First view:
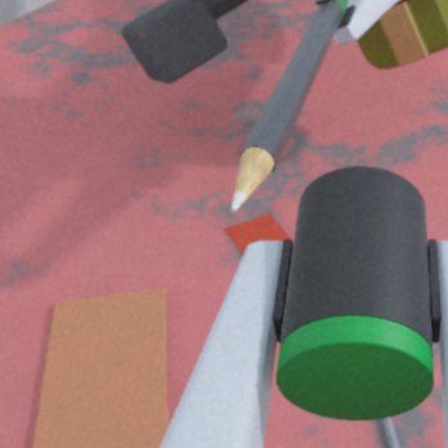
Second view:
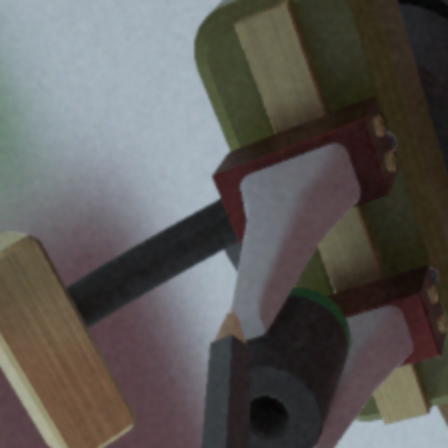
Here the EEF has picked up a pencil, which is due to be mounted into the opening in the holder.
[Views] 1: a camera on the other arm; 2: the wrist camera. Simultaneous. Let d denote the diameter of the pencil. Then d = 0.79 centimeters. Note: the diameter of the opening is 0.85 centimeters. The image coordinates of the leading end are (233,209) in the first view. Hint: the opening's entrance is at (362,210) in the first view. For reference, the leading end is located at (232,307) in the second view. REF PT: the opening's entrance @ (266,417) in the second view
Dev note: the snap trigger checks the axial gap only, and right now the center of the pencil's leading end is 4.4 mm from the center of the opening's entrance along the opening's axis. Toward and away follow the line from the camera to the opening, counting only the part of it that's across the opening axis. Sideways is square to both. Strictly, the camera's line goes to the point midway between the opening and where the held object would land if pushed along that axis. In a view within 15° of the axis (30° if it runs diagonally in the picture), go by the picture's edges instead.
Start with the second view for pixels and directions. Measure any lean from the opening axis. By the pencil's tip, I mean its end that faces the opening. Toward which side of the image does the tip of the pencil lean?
Left

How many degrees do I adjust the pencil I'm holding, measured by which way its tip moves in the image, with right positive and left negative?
12°

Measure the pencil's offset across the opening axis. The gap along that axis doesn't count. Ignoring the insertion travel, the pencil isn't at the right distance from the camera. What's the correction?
Move it farther from the camera.

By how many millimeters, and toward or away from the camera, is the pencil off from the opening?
19.9 mm toward the camera.
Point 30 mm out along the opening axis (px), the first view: (366,103)
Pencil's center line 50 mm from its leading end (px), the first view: (292,90)
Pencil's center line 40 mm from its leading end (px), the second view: (225,432)
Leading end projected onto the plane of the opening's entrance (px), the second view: (238,296)
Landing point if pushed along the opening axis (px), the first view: (229,227)
